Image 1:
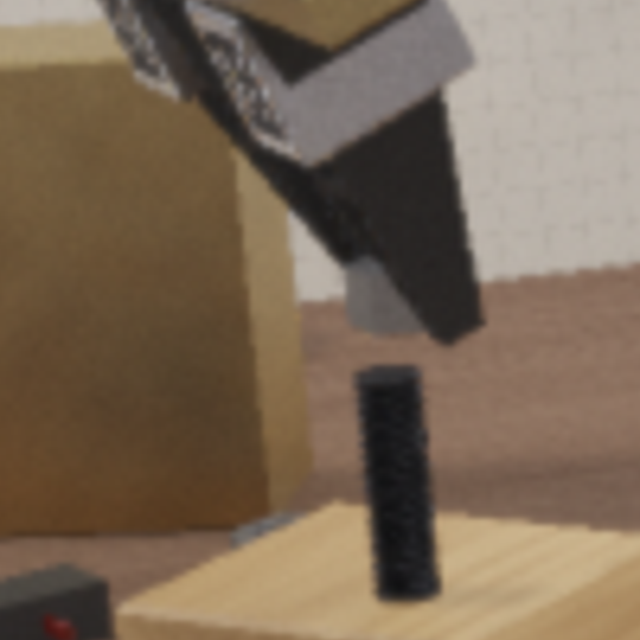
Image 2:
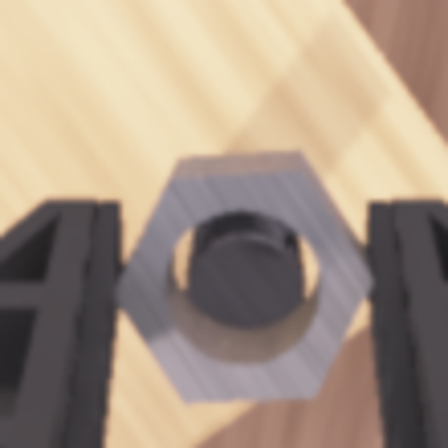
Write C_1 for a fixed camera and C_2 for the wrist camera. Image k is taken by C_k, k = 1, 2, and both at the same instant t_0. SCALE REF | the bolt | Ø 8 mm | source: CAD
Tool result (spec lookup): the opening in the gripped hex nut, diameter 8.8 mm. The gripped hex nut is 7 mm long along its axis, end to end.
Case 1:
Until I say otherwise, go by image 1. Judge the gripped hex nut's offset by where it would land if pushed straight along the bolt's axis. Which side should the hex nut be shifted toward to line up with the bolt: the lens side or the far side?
the lens side
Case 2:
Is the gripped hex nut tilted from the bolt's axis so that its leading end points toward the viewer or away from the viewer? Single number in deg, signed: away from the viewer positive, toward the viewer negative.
-2
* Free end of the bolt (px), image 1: [387, 372]
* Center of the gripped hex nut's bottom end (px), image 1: [415, 323]
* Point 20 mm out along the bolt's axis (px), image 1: [370, 193]
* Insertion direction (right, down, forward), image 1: [0.08, 0.94, 0.32]
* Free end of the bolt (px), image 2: [245, 294]
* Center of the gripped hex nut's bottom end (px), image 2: [246, 257]
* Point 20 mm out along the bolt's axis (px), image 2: [246, 407]
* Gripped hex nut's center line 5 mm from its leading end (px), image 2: [243, 279]
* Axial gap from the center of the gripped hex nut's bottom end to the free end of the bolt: 4.9 mm
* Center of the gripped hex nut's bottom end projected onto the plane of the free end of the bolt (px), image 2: [246, 237]
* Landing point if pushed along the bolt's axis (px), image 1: [418, 366]
